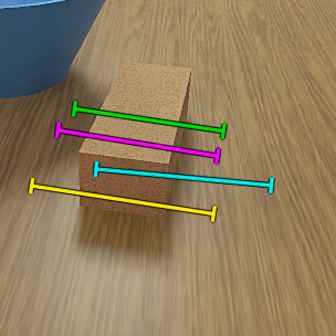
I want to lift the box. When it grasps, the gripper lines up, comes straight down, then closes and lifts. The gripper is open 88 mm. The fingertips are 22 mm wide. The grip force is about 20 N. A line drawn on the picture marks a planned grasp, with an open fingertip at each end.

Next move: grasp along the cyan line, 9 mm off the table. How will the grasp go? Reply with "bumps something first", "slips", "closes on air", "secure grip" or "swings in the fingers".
bumps something first
